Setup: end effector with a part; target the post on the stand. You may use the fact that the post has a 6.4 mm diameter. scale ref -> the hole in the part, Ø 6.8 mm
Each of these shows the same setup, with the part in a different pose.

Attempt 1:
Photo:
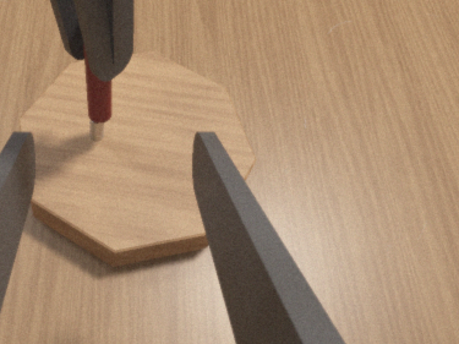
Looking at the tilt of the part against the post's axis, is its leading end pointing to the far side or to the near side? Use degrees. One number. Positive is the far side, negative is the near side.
-3

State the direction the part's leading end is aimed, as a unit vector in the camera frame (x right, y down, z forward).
[0.00, 0.57, 0.82]

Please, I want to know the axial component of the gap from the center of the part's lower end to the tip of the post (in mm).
3

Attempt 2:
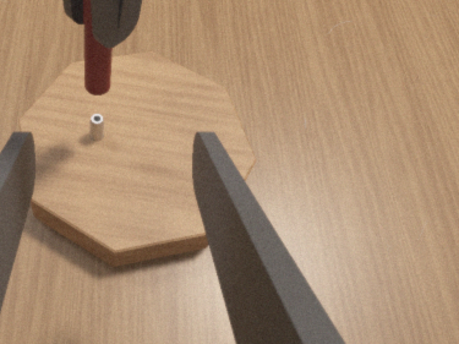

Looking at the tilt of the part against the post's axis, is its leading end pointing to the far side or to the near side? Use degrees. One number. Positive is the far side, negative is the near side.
0

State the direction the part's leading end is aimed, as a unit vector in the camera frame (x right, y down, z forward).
[-0.04, 0.53, 0.85]

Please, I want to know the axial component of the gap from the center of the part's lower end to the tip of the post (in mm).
22

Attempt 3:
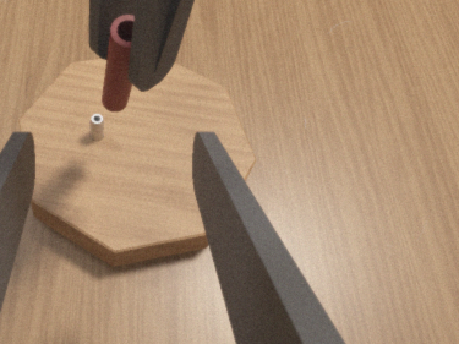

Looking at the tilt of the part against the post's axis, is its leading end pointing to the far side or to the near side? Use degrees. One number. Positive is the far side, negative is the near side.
16

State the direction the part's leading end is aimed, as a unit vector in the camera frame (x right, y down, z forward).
[-0.07, 0.27, 0.96]

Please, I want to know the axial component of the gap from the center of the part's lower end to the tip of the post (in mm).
24

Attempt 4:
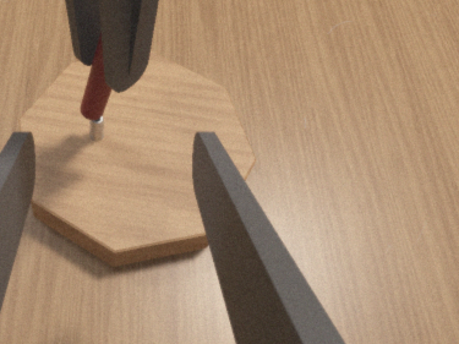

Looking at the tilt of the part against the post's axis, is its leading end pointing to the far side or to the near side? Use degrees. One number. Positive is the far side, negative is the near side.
6

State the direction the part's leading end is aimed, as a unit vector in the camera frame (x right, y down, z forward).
[-0.20, 0.43, 0.88]

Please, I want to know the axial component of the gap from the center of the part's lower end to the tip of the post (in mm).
5

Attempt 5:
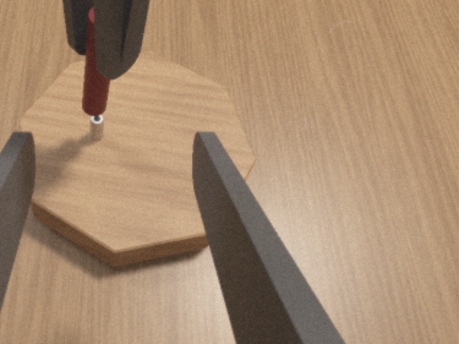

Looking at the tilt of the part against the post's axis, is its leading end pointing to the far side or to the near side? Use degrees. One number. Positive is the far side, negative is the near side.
3

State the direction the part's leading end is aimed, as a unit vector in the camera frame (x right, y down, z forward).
[-0.10, 0.48, 0.87]

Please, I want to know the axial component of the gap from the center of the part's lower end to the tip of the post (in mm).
10
